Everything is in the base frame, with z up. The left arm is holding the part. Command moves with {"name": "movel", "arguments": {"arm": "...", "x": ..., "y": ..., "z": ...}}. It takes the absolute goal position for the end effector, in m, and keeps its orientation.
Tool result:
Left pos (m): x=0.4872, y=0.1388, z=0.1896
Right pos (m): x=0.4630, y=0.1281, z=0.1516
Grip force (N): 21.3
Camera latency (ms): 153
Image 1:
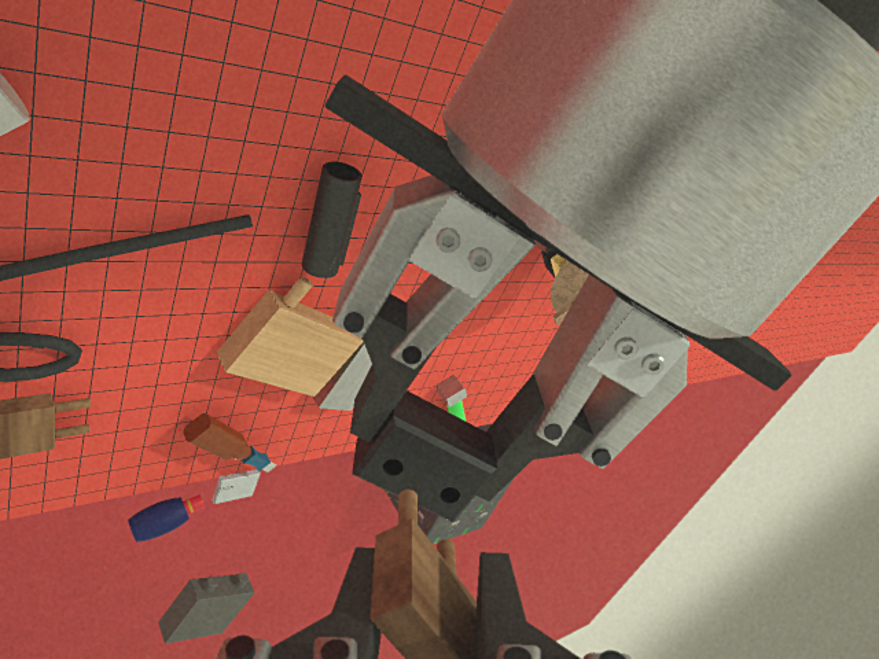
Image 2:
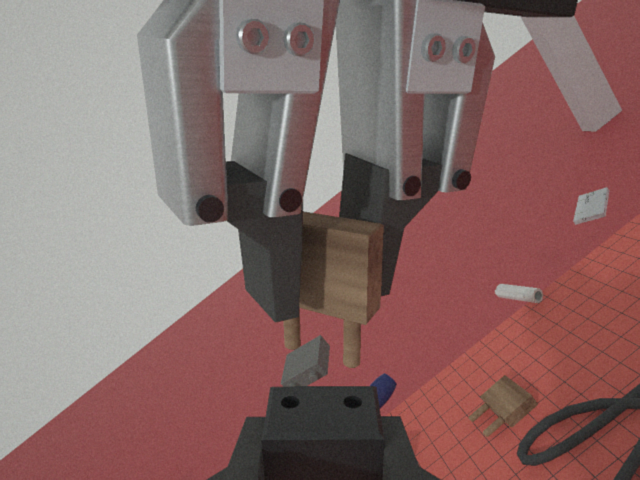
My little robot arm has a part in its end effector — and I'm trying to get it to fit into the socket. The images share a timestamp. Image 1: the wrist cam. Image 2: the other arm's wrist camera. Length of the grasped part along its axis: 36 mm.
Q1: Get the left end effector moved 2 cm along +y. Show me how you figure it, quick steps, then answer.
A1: Now at x=0.4872, y=0.1388, z=0.1896
Move by x=0.0000, y=0.0200, z=0.0000
x: 0.4872 + 0.0000 = 0.4872
y: 0.1388 + 0.0200 = 0.1588
z: 0.1896 + 0.0000 = 0.1896
Final answer: {"name": "movel", "arguments": {"arm": "left", "x": 0.4872, "y": 0.1588, "z": 0.1896}}
